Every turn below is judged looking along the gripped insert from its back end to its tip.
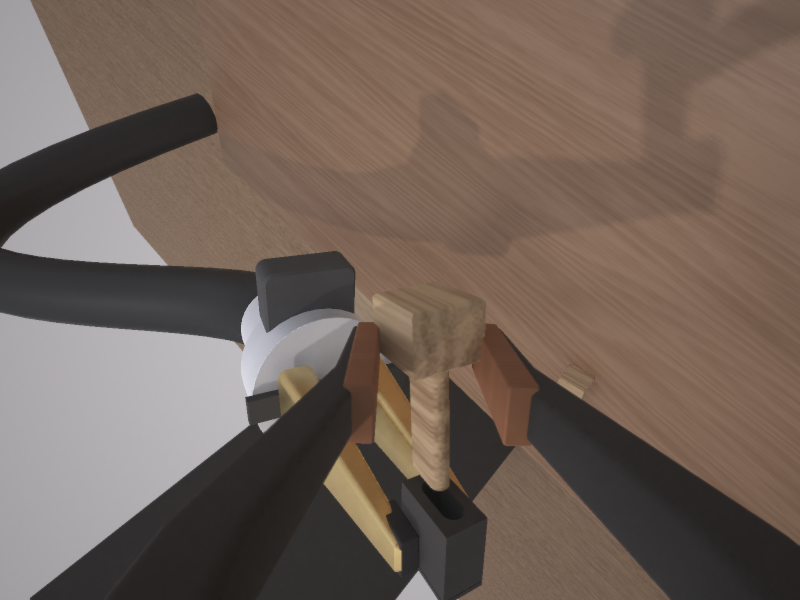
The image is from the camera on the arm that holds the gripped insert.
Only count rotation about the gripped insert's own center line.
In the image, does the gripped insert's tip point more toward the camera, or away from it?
Away
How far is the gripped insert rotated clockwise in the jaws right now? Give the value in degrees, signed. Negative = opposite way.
-28
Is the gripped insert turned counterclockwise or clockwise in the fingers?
Counterclockwise
